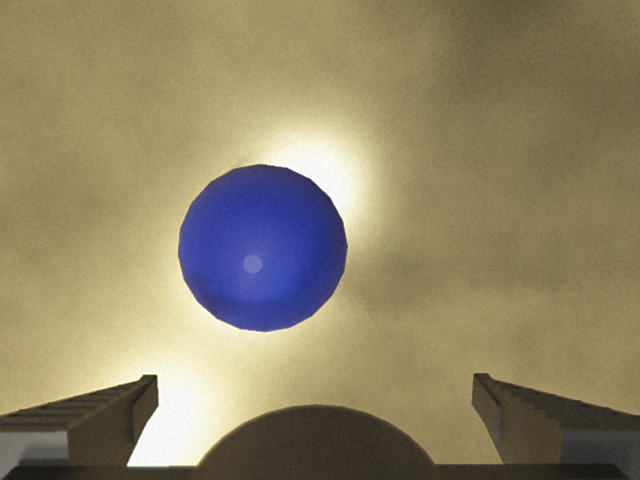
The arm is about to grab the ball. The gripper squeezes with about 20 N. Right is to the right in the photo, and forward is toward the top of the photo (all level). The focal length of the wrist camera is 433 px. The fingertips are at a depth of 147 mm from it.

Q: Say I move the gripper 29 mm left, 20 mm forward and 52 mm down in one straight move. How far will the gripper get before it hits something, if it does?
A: All the way

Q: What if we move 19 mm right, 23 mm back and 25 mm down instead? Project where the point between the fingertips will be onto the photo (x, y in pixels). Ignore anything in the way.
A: (362, 412)

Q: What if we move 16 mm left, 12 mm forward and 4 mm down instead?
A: (269, 350)

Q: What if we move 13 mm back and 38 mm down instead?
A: (316, 376)

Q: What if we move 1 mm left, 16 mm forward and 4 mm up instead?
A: (312, 350)

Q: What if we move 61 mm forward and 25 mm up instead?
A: (315, 216)

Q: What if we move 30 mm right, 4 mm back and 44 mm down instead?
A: (383, 350)

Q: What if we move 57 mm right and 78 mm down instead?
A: (426, 316)
